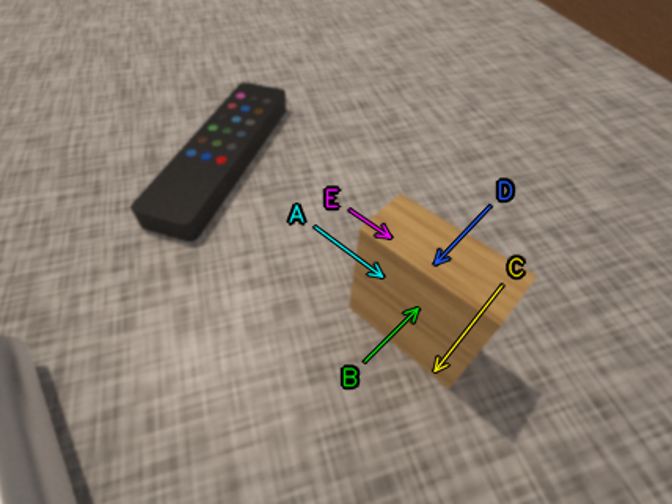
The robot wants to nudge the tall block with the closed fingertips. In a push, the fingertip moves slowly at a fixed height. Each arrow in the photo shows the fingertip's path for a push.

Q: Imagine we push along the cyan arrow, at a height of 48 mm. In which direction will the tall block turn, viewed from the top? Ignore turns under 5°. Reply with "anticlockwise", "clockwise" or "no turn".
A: anticlockwise
